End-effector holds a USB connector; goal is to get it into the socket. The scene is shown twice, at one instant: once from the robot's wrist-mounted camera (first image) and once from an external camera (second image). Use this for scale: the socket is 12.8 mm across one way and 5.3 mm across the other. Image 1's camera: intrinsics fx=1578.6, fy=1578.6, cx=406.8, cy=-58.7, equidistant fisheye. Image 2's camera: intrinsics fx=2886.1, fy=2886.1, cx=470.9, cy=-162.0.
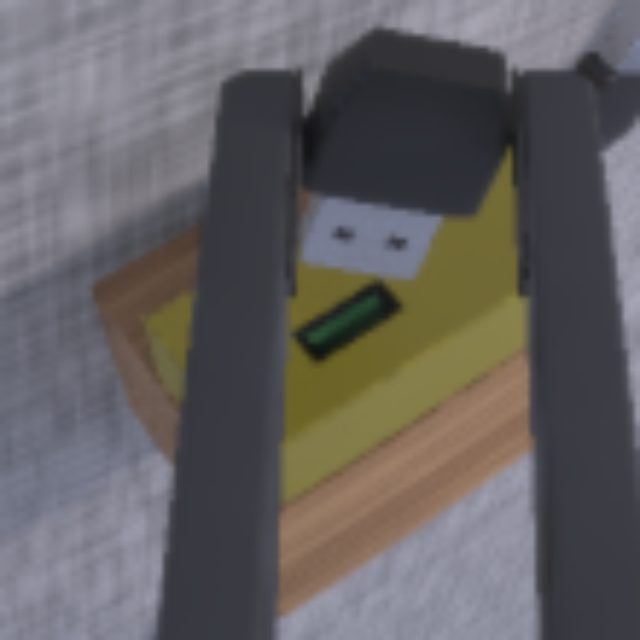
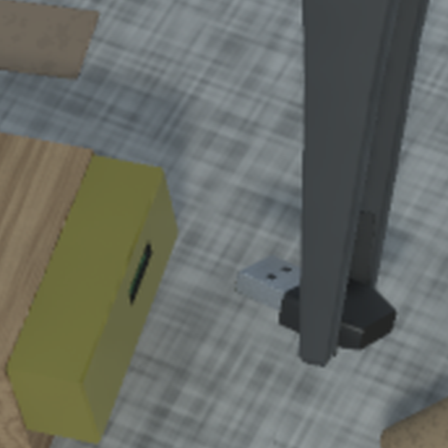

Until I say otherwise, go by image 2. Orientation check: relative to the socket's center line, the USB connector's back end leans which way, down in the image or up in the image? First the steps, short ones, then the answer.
Tip at [252, 272]
20 mm back along its center line: [338, 311]
If it were straight, that would be at [351, 291]
The difference has a component of 22.4 px down in the image
At about 5.26 px/mm, that's 22.4 / 5.26 = 4.3 mm
Its back end leans asin(4.3 / 20) = 12° that way, so its tip points up in the image
=> Down
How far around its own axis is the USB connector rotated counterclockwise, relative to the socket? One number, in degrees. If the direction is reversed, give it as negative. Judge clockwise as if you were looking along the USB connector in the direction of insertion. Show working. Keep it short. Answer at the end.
Across its tip, its midline runs from [250, 282] to [255, 262]
Matched to the socket, that would run from [254, 278] to [250, 266]
So it's rolled about 36° clockwise
=> -36
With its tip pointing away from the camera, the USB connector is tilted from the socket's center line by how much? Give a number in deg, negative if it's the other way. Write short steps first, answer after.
If it were straight, the USB connector would be seen about 76° from end-on
It's seen about 64° from end-on
Its back end leans 76 - 64 = 12° towards the camera, so its tip points away from the camera
=> 12
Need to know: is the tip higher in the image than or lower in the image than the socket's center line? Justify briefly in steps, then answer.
Tip at [252, 272], socket at [140, 272]
Gap along the axis ≈ 23.4 mm
Pushed straight in, it lands at [139, 250]
Its miss has a component of 21.7 px up in the image
Scale that way ≈ 5.14 px/mm
Offset = 21.7 / 5.14 = 4.2 mm
=> Higher
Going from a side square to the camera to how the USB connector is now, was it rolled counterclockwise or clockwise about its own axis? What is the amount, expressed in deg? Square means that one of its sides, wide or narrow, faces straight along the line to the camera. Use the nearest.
28 deg counterclockwise
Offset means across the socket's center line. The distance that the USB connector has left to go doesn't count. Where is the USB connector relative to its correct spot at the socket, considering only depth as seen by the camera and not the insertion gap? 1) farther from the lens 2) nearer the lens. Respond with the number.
2
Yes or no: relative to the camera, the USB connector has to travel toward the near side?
No
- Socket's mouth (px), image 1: [348, 321]
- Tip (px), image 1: [356, 255]
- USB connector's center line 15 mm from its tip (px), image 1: [395, 160]
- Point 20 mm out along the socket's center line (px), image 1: [342, 228]
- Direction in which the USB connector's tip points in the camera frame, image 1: [-0.27, 0.73, 0.62]
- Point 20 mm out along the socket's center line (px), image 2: [236, 291]
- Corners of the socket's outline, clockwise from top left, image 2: [148, 238], [152, 253], [131, 307], [128, 292]
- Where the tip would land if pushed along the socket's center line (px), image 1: [361, 361]
